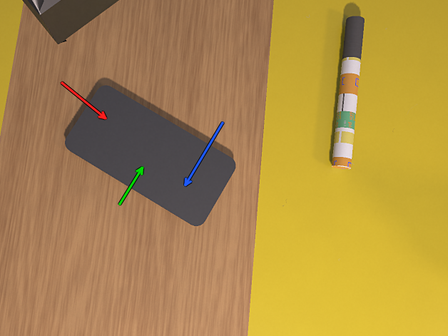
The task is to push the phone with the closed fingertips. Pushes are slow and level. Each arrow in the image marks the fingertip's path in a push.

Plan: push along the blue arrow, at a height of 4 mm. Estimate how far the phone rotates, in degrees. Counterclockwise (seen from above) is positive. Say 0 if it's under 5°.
-32
